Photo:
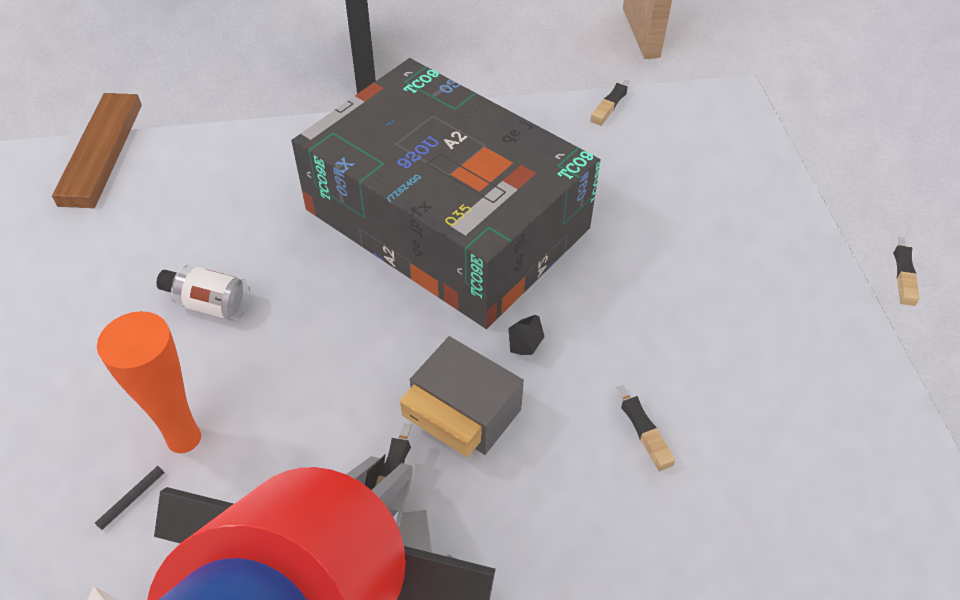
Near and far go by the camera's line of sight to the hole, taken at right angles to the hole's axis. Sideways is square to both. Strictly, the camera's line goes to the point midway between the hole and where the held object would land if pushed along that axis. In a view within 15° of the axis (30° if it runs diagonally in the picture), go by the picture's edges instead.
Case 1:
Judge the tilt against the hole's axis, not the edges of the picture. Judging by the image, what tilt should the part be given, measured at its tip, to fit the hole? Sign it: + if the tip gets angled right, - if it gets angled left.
20°
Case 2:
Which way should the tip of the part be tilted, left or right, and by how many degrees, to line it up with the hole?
Right, 20 degrees
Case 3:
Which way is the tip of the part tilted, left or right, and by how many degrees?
Left, 20 degrees
